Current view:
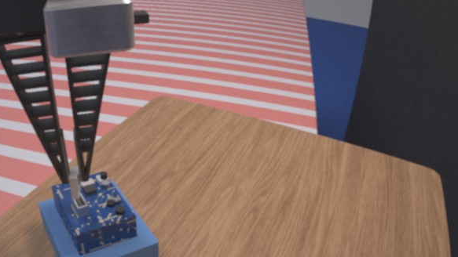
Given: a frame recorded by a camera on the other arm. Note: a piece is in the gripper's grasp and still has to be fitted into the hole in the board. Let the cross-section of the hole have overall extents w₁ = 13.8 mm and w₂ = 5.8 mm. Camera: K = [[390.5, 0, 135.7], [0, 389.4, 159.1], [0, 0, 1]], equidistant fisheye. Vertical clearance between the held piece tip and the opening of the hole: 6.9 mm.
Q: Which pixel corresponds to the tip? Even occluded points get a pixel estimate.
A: (76, 194)

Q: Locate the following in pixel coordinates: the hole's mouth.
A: (79, 200)

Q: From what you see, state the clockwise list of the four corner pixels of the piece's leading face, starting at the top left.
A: (74, 188), (80, 188), (78, 199), (71, 199)

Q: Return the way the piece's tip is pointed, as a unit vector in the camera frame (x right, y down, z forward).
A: [-0.01, 0.83, 0.55]

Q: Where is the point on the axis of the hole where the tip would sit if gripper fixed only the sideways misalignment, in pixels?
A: (78, 193)

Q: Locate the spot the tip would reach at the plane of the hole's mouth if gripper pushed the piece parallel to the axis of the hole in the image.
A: (77, 201)

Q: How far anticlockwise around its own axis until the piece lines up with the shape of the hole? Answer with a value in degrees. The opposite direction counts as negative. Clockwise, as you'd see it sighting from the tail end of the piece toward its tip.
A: 26

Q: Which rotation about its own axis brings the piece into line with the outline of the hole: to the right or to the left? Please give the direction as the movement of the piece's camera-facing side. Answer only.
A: right

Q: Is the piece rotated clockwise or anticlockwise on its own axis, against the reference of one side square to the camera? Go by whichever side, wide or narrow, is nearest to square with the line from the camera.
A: clockwise

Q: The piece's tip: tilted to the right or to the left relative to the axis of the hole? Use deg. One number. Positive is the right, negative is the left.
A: -2

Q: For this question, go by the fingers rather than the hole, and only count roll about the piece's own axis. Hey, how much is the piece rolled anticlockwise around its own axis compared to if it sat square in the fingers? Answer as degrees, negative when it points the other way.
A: -9
